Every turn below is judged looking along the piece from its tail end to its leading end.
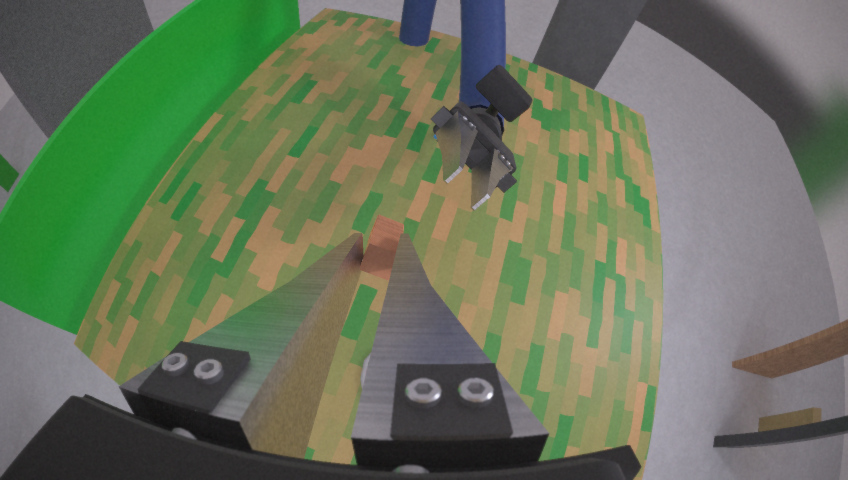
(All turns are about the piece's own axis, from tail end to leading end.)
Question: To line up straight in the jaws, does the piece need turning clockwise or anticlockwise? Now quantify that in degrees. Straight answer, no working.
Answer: 23 deg anticlockwise
